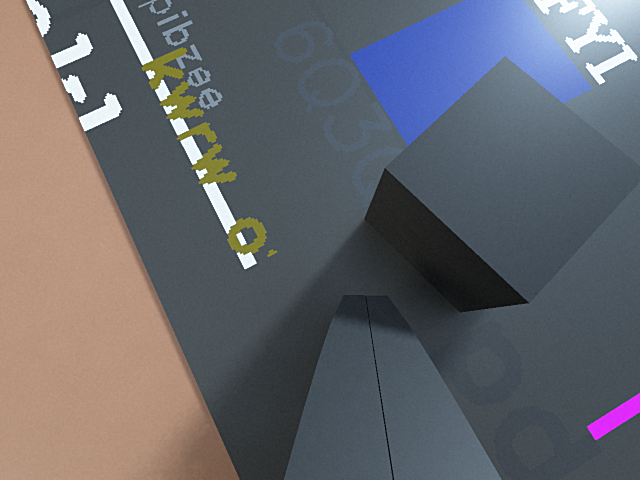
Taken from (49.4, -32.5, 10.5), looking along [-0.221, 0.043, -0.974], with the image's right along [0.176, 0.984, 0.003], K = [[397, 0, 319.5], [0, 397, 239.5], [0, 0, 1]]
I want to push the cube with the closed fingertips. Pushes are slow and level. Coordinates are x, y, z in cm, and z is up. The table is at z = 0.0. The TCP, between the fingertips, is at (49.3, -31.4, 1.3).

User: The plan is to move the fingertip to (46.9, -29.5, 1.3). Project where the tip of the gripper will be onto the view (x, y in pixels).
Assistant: (419, 204)

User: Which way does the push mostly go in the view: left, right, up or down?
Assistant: up

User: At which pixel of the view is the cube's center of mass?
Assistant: (479, 200)

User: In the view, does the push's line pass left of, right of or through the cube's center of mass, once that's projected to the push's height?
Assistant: Left of it

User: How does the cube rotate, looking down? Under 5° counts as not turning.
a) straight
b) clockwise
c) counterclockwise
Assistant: b

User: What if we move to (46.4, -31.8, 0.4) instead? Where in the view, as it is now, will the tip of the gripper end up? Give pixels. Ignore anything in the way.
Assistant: (324, 211)

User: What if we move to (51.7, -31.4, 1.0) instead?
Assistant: (383, 426)

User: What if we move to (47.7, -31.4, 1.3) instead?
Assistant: (349, 248)

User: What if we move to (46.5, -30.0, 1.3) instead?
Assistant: (397, 192)
